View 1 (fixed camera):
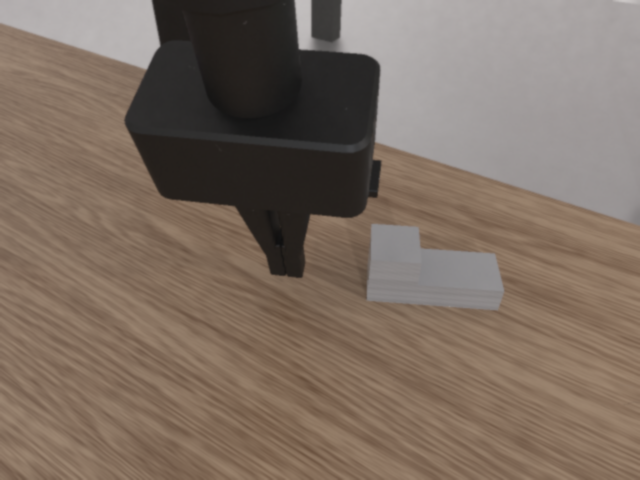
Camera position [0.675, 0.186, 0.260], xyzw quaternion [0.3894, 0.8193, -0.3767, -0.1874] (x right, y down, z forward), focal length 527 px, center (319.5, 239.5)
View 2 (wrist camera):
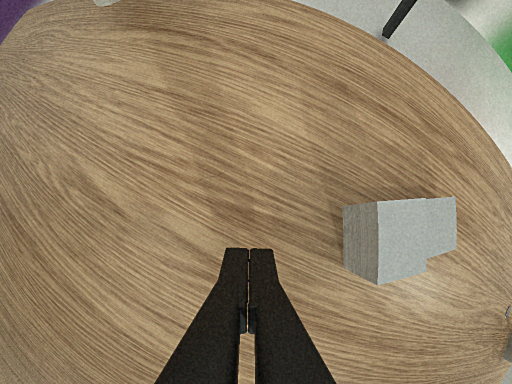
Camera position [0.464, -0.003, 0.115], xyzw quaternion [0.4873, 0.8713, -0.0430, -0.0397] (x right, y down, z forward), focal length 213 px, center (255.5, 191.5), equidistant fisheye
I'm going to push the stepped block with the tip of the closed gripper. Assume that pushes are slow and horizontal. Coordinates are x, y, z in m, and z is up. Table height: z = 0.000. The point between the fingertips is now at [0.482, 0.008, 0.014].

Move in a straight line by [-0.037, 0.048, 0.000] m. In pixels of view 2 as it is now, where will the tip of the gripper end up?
[363, 241]

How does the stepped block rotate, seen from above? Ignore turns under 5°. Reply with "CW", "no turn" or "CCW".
no turn
